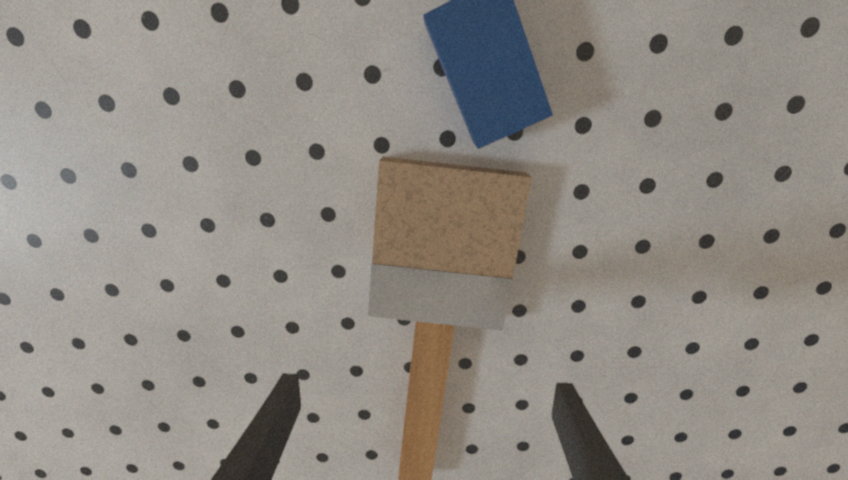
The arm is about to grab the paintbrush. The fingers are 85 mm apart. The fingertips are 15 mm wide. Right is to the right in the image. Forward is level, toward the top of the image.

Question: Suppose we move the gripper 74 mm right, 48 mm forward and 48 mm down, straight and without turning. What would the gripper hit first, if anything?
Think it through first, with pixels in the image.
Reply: Path of the gripper's tip: (426, 394) to (614, 217)
Height above the table: 66 mm to 18 mm
Nothing is in the way.
Answer: Nothing
